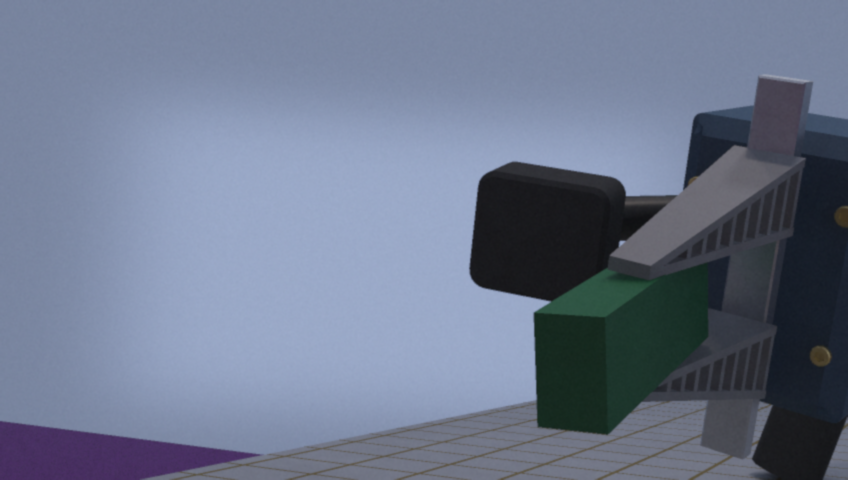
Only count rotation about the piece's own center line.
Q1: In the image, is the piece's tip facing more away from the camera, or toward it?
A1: Toward

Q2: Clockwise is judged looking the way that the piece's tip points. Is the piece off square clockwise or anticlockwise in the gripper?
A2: Clockwise

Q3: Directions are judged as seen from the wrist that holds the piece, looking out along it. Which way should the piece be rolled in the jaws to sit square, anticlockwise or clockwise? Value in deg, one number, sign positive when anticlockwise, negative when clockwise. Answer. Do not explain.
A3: 9

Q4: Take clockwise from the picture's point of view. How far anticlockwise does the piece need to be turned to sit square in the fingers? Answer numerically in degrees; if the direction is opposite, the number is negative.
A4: -9
